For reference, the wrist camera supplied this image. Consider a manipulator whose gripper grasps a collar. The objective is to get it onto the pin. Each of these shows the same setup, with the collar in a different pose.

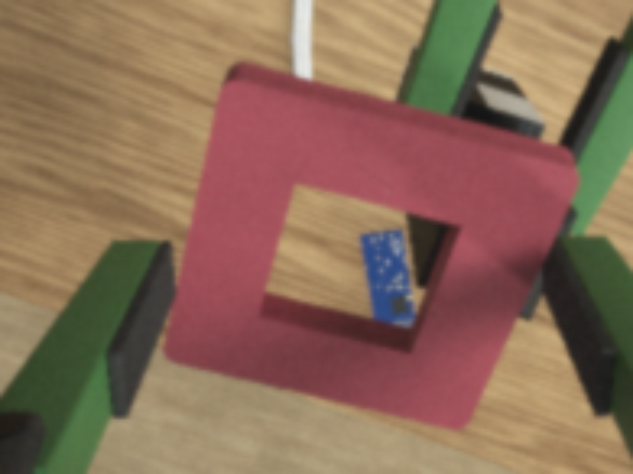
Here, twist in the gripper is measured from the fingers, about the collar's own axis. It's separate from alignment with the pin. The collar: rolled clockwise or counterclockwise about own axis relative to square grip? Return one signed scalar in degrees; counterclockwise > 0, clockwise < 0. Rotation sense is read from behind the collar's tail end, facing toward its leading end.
-16

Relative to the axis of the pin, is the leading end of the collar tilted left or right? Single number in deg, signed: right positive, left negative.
+4
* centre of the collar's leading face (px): (357, 248)

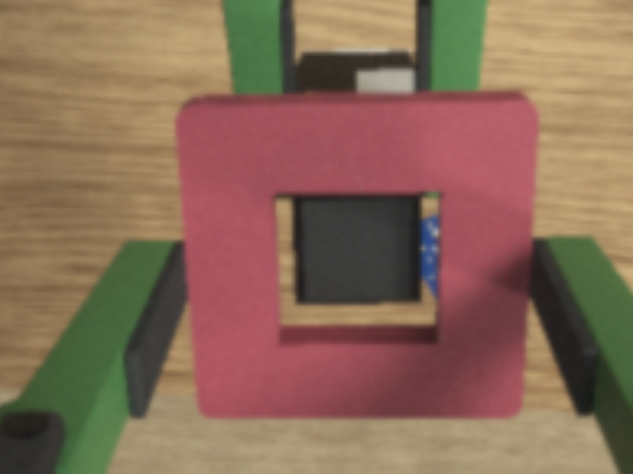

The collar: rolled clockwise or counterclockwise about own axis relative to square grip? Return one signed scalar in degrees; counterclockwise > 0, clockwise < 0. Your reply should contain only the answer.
0

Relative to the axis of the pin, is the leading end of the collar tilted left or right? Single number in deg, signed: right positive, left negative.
0
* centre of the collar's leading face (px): (357, 253)

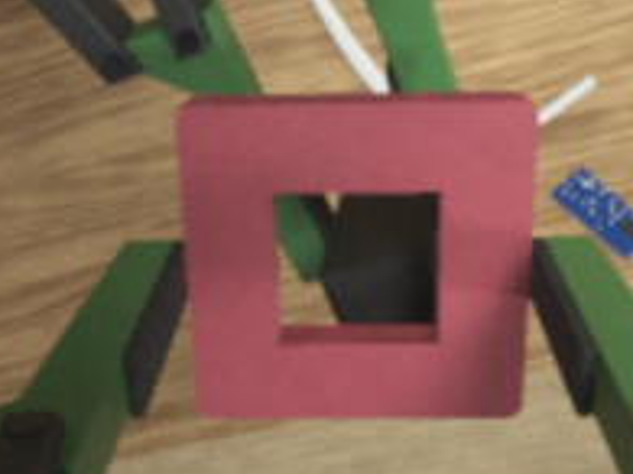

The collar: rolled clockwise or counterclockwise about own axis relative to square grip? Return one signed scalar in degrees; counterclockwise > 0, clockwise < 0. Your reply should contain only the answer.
0

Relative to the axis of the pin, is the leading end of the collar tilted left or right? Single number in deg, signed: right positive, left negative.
-5
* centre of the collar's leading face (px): (357, 253)

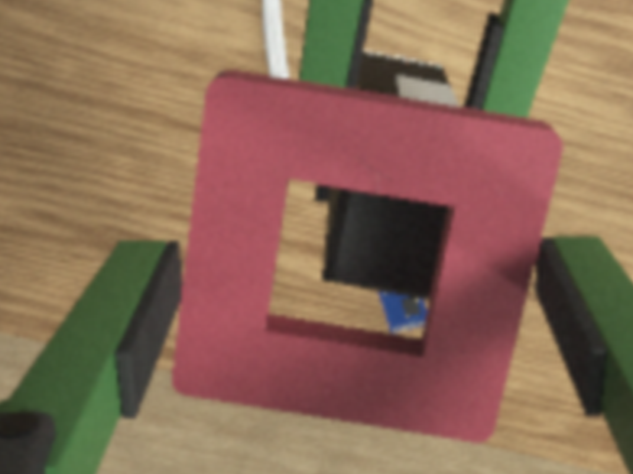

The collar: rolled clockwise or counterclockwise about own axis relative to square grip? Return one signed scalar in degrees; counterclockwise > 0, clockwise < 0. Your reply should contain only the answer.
-10

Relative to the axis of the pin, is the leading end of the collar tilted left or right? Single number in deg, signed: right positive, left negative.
+1
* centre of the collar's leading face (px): (357, 254)
